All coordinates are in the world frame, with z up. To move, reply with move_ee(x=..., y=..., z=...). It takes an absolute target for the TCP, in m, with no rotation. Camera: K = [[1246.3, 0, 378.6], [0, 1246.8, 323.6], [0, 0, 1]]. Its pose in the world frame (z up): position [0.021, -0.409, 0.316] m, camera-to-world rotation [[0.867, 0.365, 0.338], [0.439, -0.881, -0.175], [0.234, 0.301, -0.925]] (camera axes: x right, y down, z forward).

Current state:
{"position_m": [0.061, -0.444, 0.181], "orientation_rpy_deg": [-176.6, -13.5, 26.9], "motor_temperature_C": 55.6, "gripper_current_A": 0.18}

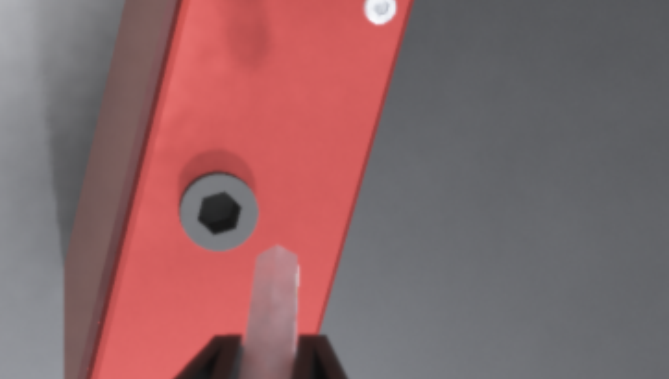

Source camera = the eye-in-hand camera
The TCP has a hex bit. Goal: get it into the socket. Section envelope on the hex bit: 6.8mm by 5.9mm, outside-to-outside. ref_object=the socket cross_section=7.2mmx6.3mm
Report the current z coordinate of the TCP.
0.181 m

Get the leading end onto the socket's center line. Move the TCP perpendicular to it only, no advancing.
move_ee(x=0.054, y=-0.443, z=0.181)

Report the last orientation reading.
[-176.6, -13.5, 26.9]

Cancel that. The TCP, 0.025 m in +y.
move_ee(x=0.061, y=-0.419, z=0.181)
